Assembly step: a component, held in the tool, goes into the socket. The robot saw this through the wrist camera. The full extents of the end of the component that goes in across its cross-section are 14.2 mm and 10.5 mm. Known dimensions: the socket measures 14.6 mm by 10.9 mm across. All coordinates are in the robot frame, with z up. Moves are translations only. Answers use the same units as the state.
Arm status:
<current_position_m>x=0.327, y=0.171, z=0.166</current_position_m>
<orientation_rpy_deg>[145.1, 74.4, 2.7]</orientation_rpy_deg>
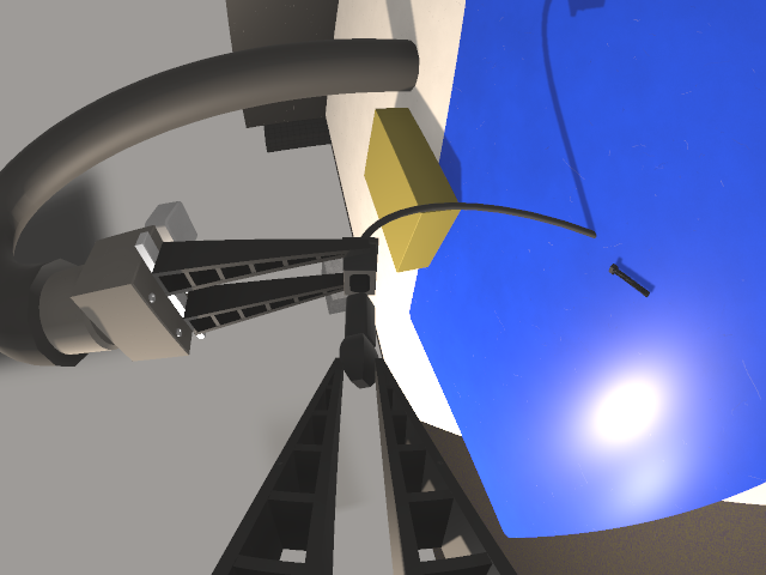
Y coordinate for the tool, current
0.171 m
